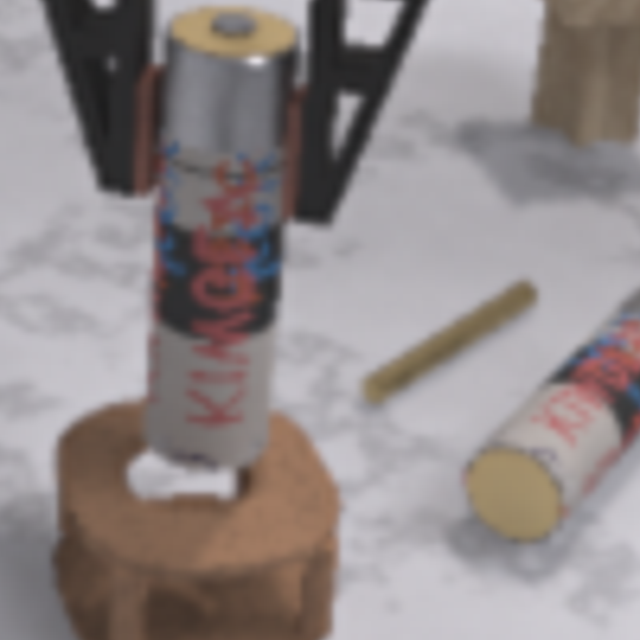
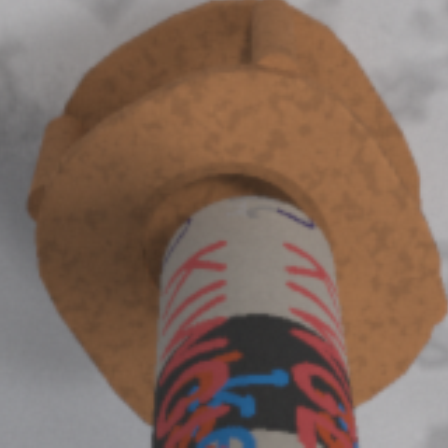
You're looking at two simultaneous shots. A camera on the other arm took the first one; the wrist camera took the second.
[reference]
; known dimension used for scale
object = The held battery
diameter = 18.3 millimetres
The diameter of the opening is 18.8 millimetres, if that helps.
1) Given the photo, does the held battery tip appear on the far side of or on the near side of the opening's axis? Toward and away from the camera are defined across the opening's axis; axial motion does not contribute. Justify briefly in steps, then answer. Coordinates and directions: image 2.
Image 2: tip at (248, 273), opening at (228, 257)
Image 1: tip at (206, 438), opening at (189, 467)
Let g be the gap along the axis, d the offset away from image 2's camera, and s the offset to the right in image 2
s ≈ 2.0 mm
In image 2 it looks 1.7 mm out along the axis: 0.5 g + 0.87 d - 0.01 s = 1.7
In image 1 it looks 4.4 mm out along the axis: 0.82 g - 0.56 d - 0.13 s = 4.4
Solving: g = 5.1 mm, d = -0.9 mm
Answer: Near side
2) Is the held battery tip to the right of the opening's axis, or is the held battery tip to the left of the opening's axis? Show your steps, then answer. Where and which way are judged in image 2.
Tip at (248, 273), opening at (228, 257)
Gap along the axis ≈ 5.1 mm
Pushed straight in, it lands at (247, 248)
Its miss has a component of 18.6 px right
Scale that way ≈ 9.16 px/mm
Offset = 18.6 / 9.16 = 2.0 mm
Answer: Right
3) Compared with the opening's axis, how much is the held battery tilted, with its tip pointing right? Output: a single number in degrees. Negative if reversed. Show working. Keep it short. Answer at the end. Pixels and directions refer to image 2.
Tip at (248, 273)
20 mm back along its center line: (252, 387)
If it were straight, that would be at (251, 387)
The difference has a component of 1.4 px right
At about 10.68 px/mm, that's 1.4 / 10.68 = 0.1 mm
Its rear end leans asin(0.1 / 20) = 0° that way
Answer: 0
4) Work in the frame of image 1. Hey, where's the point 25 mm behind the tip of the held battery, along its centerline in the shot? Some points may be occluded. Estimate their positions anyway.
(215, 291)
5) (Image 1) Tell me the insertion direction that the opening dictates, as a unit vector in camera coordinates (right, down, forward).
[-0.09, 0.87, 0.48]
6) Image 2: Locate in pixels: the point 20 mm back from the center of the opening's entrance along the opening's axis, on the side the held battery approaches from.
(229, 365)
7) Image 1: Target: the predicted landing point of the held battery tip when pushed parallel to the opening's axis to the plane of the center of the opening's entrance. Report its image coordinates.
(204, 466)
